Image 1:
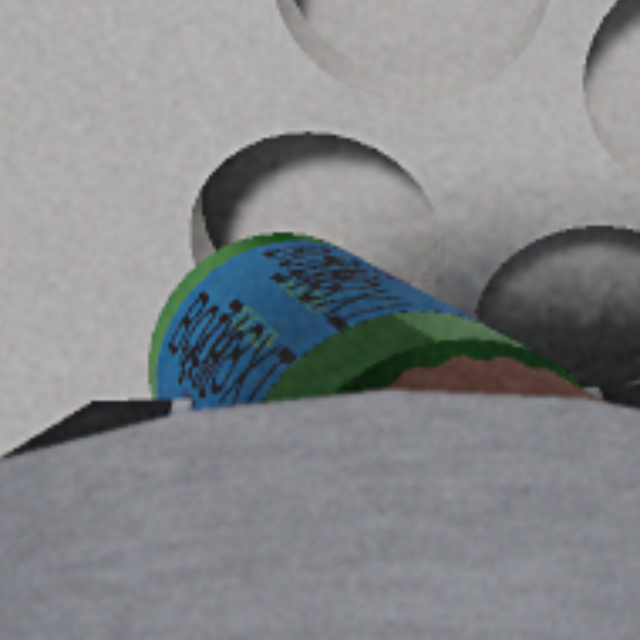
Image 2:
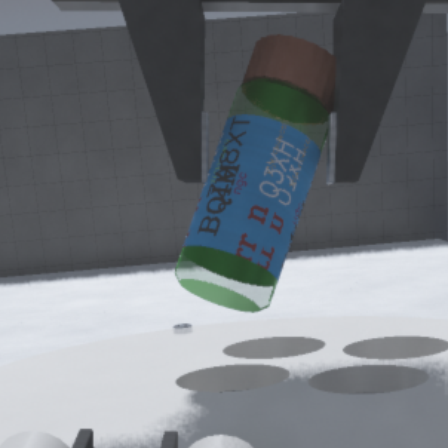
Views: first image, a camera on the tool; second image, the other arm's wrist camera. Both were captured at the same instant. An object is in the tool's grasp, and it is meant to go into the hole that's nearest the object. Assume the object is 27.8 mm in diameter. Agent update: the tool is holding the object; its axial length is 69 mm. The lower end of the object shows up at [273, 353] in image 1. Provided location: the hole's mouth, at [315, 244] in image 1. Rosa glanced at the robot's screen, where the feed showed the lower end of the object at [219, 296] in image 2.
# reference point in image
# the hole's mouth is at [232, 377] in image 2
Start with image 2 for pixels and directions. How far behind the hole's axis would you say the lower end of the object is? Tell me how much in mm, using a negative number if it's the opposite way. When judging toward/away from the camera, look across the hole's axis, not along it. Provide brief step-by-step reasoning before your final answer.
Image 2: leading end at [219, 296], hole at [232, 377]
Image 1: leading end at [273, 353], hole at [315, 244]
Let g be the gap along the axis, d the offset away from image 2's camera, and s the offset to the right in image 2
s ≈ -1.8 mm
In image 2 it looks 22.4 mm out along the axis: 0.97 g + 0.23 d = 22.4
In image 1 it looks 12.8 mm out along the axis: 0.54 g - 0.81 d - 0.23 s = 12.8
Solving: g = 23.1 mm, d = 0.1 mm
So: +0.1

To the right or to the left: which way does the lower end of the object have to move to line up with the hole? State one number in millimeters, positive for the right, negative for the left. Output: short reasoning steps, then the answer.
Leading end at [219, 296], hole at [232, 377]
Gap along the axis ≈ 23.0 mm
Pushed straight in, it lands at [226, 377]
Its miss has a component of 6.5 px to the left
Scale that way ≈ 3.55 px/mm
Offset = 6.5 / 3.55 = 1.8 mm
So: +1.8

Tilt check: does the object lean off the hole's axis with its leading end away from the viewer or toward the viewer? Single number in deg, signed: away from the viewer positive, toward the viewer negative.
-23
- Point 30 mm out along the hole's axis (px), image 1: [280, 394]
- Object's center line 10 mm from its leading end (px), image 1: [294, 375]
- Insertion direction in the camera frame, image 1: [0.01, -0.45, 0.89]
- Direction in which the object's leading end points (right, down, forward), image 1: [-0.38, -0.06, 0.92]
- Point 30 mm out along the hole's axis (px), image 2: [224, 269]
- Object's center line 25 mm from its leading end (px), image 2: [248, 211]
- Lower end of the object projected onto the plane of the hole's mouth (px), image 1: [301, 244]
